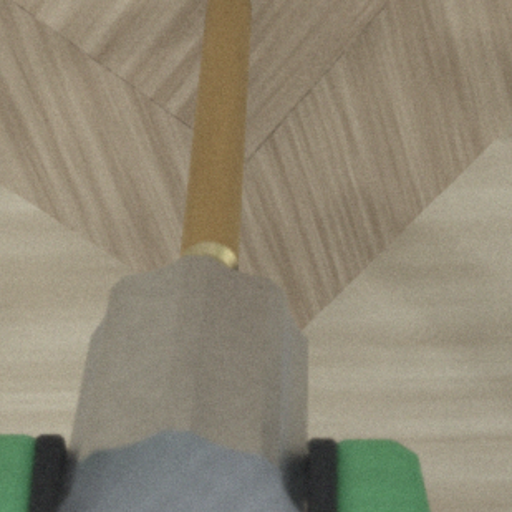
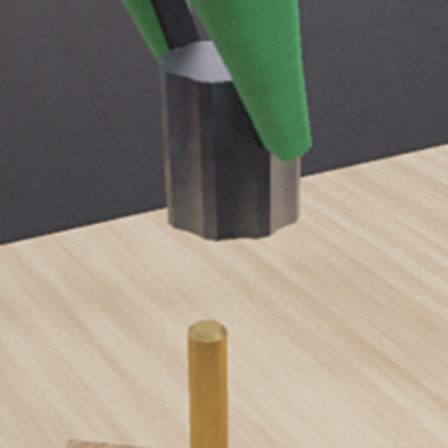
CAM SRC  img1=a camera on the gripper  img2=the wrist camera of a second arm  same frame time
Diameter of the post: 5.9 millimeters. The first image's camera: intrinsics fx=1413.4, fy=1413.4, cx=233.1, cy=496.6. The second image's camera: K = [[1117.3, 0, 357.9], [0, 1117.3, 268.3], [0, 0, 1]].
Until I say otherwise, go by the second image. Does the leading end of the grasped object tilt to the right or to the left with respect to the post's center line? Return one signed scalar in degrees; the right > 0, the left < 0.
+1

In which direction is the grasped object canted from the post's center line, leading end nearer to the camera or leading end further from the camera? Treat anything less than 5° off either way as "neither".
neither

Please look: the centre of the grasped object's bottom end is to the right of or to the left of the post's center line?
right

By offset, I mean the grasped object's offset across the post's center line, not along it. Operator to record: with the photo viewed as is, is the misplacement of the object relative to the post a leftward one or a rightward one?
Rightward

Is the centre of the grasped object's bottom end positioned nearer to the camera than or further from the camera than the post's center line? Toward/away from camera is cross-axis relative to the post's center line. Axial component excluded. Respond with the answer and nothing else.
further

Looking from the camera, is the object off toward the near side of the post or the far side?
Far side
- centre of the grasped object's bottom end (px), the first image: (199, 344)
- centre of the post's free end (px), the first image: (208, 272)
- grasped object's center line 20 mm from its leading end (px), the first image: (182, 504)
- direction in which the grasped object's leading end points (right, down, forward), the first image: [0.05, -0.69, 0.72]
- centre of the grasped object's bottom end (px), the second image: (233, 213)
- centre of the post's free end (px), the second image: (207, 326)
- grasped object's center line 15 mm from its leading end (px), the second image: (230, 112)
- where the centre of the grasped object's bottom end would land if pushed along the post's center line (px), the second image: (233, 320)
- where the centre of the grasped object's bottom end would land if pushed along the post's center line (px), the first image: (208, 235)
